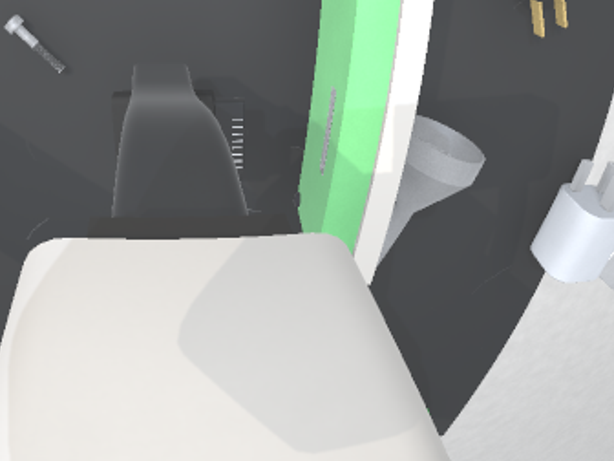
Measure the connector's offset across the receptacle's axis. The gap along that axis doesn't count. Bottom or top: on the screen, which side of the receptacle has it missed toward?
bottom
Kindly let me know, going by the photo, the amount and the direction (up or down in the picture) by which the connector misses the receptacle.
Down, 3.5 mm
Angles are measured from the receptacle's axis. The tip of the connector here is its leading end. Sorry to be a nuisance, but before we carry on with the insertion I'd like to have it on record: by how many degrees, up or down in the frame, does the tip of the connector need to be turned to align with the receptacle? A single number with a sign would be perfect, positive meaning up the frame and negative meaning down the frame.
-3°
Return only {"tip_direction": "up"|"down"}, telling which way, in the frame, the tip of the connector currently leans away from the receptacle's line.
{"tip_direction": "up"}
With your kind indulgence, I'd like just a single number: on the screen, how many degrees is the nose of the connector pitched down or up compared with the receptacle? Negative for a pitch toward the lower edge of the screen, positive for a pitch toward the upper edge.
+3°
